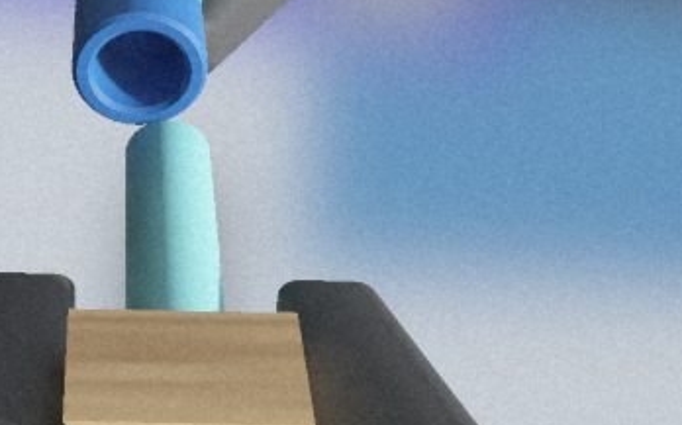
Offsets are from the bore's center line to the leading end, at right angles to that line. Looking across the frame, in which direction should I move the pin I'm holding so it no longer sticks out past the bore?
To the left.
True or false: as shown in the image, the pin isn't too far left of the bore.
True
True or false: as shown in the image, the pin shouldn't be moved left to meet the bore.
False
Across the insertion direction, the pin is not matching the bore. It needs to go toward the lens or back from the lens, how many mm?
Toward the lens, 7.8 mm.
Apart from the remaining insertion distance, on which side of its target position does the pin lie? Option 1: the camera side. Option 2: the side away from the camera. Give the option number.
2
